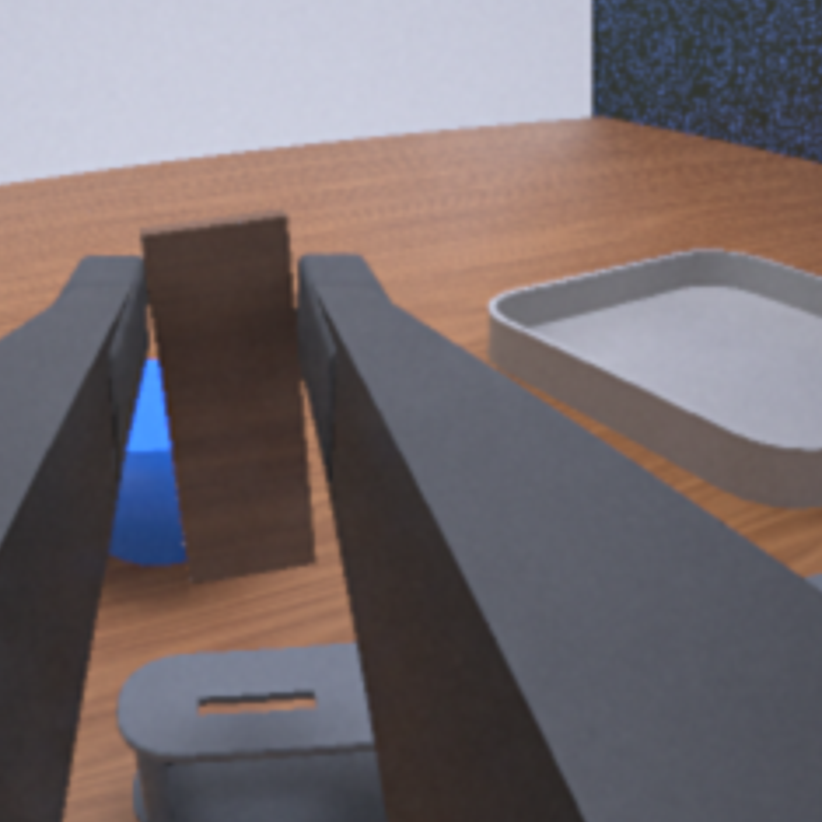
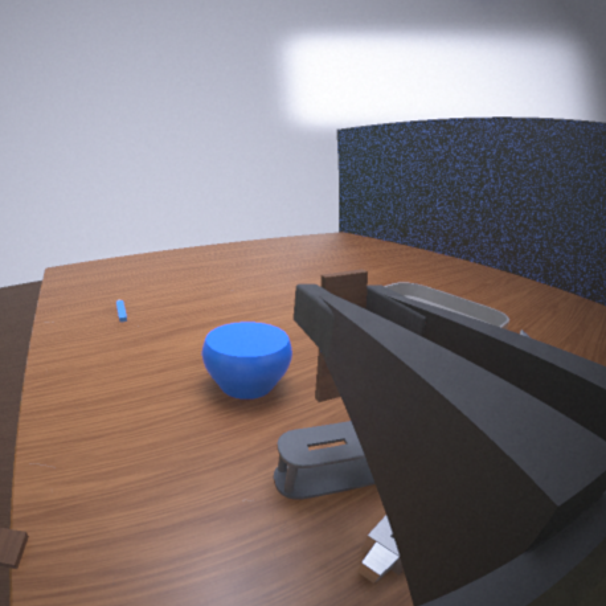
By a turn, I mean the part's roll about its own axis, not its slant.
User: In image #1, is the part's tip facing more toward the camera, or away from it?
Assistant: Away
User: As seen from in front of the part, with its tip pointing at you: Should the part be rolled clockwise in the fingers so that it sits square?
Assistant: No
